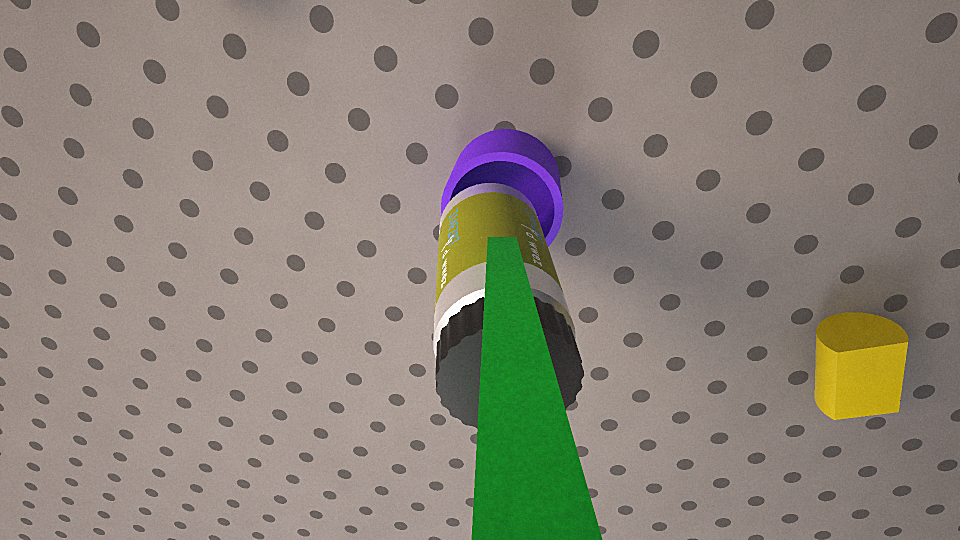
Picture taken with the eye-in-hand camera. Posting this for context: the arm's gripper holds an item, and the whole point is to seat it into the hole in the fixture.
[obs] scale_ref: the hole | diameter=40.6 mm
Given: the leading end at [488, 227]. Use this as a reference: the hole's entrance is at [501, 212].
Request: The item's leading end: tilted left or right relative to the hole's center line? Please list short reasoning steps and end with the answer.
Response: Leading end at [488, 227]
10 mm back along its center line: [490, 239]
If it were straight, that would be at [486, 238]
The difference has a component of 4.0 px right
At about 2.73 px/mm, that's 4.0 / 2.73 = 1.5 mm
Its rear end leans asin(1.5 / 10) = 9° that way, so its leading end points left
Final answer: Left
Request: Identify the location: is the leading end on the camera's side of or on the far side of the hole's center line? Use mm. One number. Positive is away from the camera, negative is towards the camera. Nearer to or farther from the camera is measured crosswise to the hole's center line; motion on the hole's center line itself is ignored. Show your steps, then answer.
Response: Leading end at [488, 227], hole at [501, 212]
Gap along the axis ≈ 4.1 mm
Pushed straight in, it lands at [489, 222]
Its miss has a component of 12.3 px away from the camera
Scale that way ≈ 2.37 px/mm
Offset = 12.3 / 2.37 = 5.2 mm
Final answer: 5.2
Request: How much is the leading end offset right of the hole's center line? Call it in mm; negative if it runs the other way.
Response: -3.7
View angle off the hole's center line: 24 degrees
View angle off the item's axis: 27 degrees
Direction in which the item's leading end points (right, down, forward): [-0.05, -0.52, 0.85]
